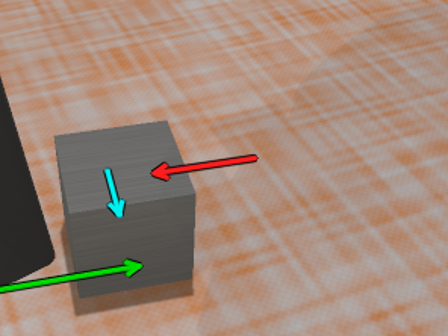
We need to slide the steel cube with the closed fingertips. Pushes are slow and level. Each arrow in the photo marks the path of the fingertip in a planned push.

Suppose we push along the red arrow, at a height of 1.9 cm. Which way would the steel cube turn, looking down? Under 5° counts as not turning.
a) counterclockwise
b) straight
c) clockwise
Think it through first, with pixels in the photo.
The push goes from (255, 158) to (154, 173).
In the photo, it goes mostly left.
The center of mass is at (124, 207).
The push's line passes above the center of mass.
Pushing left, above the center of mass, turns it counterclockwise.
Answer: a
